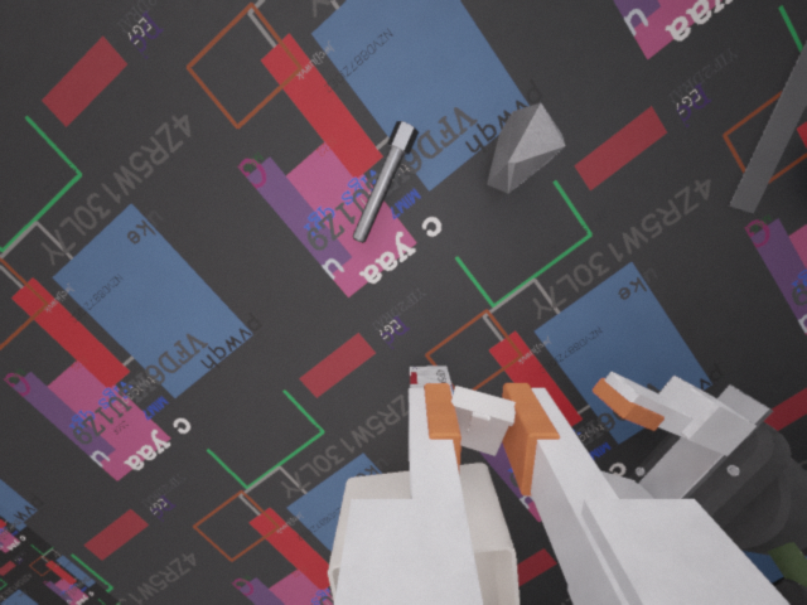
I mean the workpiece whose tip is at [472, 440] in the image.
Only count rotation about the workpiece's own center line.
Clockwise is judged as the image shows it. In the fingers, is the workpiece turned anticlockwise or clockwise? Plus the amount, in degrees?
Clockwise, 17.9°
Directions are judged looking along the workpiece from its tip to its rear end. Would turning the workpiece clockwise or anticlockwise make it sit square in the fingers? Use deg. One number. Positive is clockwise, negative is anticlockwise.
17.9
